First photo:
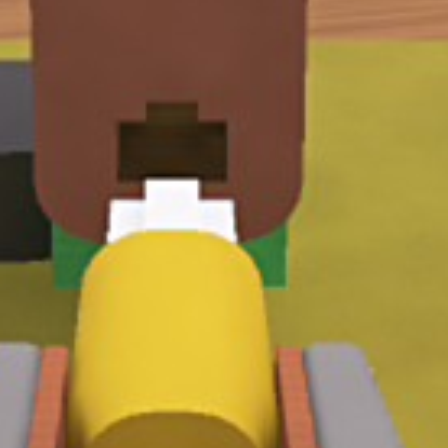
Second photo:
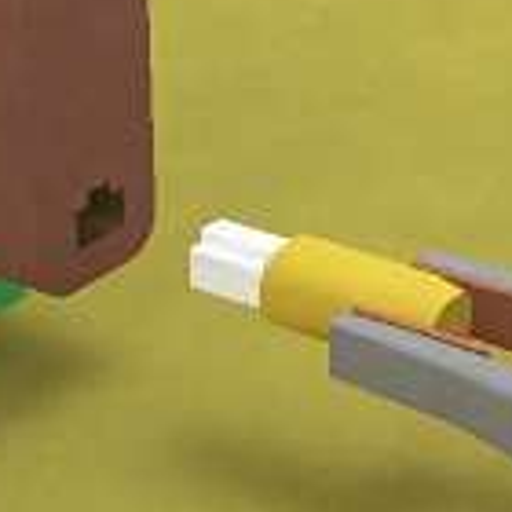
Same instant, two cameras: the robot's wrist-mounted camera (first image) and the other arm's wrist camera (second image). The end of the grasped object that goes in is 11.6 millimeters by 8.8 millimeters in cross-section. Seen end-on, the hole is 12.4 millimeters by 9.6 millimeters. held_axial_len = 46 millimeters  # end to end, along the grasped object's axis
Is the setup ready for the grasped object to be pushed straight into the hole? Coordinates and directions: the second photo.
Yes. It's lined up and straight, so slide it straight in.
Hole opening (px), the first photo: [171, 151]
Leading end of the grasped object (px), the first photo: [171, 231]
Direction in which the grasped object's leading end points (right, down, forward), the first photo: [0.00, -0.28, 0.96]
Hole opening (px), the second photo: [100, 218]
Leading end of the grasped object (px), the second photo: [210, 254]
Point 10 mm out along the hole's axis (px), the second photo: [147, 233]
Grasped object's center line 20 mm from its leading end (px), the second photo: [312, 286]
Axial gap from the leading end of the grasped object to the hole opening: 23 mm
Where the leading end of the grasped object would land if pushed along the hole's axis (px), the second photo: [100, 219]
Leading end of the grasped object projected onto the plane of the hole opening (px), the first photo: [171, 151]

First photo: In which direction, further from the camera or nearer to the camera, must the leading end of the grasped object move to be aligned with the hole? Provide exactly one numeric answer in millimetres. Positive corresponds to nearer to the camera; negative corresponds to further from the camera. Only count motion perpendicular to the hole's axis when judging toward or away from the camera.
0
